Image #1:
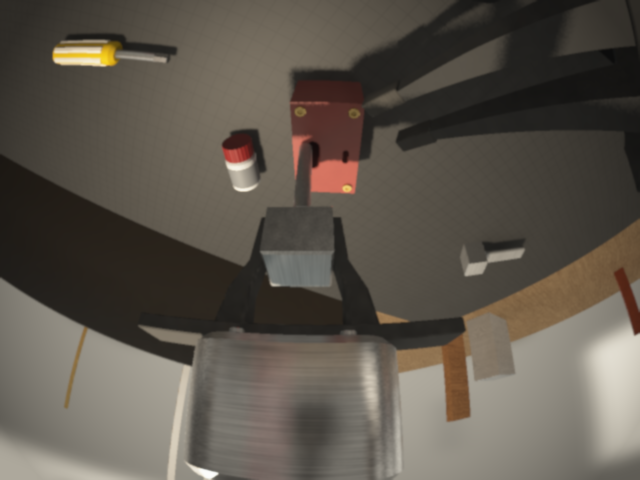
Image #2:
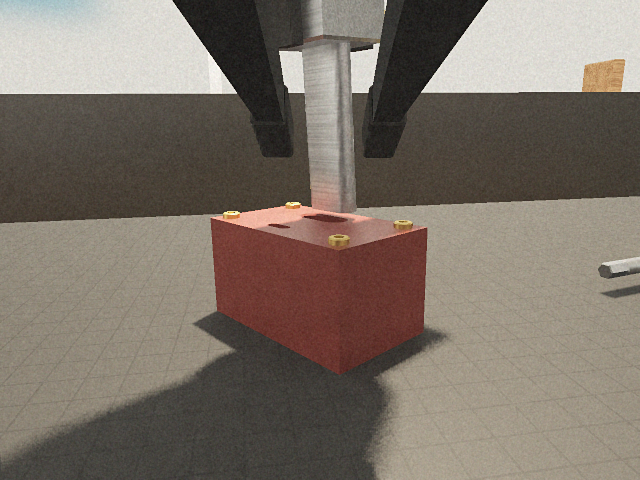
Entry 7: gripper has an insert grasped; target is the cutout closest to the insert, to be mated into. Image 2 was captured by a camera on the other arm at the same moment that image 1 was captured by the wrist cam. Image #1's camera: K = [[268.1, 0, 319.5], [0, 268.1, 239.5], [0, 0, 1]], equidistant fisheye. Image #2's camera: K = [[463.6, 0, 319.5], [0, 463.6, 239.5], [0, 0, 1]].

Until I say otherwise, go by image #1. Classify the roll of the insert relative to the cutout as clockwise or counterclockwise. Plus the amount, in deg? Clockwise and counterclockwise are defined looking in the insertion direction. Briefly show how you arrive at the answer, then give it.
Across its leading end, its midline runs from (299, 156) to (311, 156)
Matched to the cutout, that would run from (299, 156) to (311, 156)
So it's rolled about 0°
Final answer: 0 deg
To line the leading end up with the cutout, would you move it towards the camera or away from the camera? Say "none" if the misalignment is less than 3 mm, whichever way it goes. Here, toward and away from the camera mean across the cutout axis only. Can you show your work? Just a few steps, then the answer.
Image #1: leading end at (305, 156), cutout at (312, 155)
Image #2: leading end at (333, 209), cutout at (322, 217)
Let g be the gap along the axis, d the offset away from image #1's camera, and s the offset to the right in image #1
s ≈ -4.2 mm
In image #1 it looks 0.9 mm out along the axis: 0.58 g + 0.81 d + 0.02 s = 0.9
In image #2 it looks 3.0 mm out along the axis: 0.98 g + 0.16 d - 0.11 s = 3.0
Solving: g = 2.7 mm, d = -0.7 mm
Final answer: none
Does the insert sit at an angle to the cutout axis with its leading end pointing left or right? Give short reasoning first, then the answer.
Leading end at (305, 156)
50 mm back along its center line: (301, 218)
If it were straight, that would be at (295, 218)
The difference has a component of 6.2 px right
At about 2.13 px/mm, that's 6.2 / 2.13 = 2.9 mm
Its back end leans asin(2.9 / 50) = 3° that way, so its leading end points left
Final answer: left
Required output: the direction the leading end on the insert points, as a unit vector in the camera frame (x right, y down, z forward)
[0.00, -0.80, 0.60]
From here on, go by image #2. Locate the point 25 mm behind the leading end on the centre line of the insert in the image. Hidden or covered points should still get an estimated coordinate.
(329, 138)
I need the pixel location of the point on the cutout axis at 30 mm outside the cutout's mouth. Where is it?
(321, 131)
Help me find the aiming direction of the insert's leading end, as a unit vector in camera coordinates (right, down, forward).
[0.06, 0.96, 0.27]
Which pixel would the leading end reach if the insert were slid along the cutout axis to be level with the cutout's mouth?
(333, 216)
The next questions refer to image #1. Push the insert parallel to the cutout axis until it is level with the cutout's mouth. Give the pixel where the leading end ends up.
(306, 153)
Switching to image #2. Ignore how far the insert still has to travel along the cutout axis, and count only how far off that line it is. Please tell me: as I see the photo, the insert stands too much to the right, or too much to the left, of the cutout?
Too much to the right
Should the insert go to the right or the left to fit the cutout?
It should go to the left.
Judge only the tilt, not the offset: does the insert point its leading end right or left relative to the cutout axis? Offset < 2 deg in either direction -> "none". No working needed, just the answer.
right
